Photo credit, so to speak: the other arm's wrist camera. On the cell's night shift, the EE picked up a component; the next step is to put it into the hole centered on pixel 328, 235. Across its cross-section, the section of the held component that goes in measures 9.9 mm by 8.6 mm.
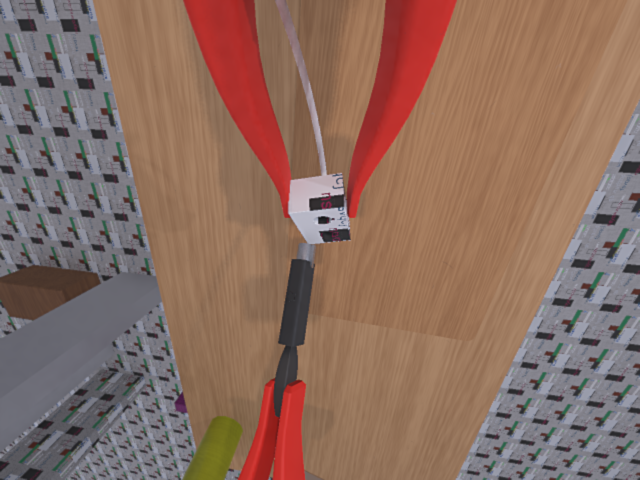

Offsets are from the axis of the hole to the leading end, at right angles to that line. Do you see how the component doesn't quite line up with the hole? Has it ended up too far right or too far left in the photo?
It's ended up too far left.
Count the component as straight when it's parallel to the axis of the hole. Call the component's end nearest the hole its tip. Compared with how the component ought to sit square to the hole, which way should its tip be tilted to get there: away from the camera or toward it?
Away from the camera
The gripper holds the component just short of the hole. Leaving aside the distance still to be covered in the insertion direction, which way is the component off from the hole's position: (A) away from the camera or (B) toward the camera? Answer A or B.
A
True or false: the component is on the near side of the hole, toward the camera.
False
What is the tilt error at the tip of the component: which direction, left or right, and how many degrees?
Right, 9°
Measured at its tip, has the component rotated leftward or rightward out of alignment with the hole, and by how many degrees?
Rightward, 9°
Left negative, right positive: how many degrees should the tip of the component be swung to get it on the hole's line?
-9°
